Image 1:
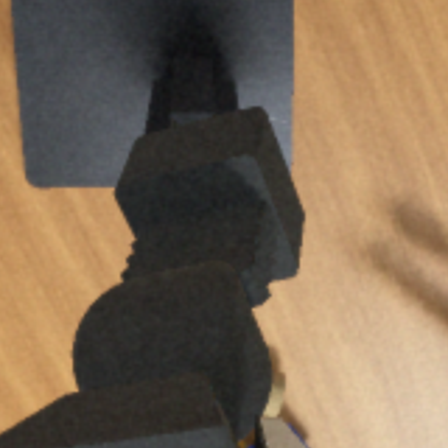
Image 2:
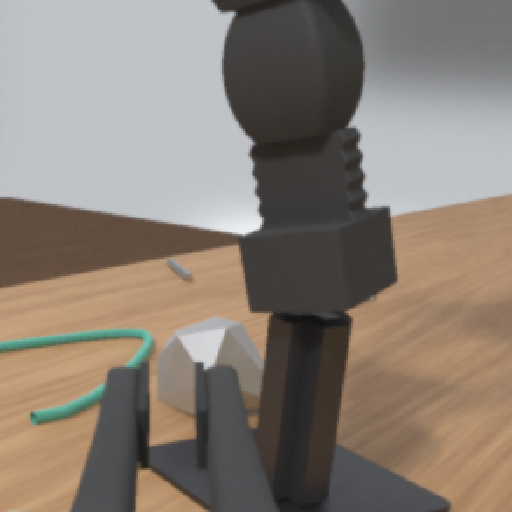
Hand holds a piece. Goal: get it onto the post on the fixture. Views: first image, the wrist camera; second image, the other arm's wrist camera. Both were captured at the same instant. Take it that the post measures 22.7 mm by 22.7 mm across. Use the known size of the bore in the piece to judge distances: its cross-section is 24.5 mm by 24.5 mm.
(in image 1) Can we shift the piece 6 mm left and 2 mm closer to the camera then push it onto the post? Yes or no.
No. Tilt the piece's rear end 8.7° right and 11.7° closer to the camera, pivoting on its leading end. Turn it 19.3° clockwise, as seen from its rear end. Then make that move, and push it straight on.
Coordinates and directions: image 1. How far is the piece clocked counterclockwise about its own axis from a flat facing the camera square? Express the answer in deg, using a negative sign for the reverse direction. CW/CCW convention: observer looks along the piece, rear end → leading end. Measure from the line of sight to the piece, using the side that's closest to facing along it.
32.2
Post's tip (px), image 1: [193, 163]
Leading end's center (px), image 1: [220, 179]
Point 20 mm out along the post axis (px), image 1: [192, 195]
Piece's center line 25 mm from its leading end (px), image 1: [204, 244]
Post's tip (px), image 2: [312, 310]
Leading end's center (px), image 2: [323, 296]
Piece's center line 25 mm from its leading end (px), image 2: [311, 205]
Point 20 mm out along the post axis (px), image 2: [321, 239]
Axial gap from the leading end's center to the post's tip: 5 mm
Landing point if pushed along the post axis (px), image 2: [321, 315]
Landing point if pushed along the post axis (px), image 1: [220, 171]
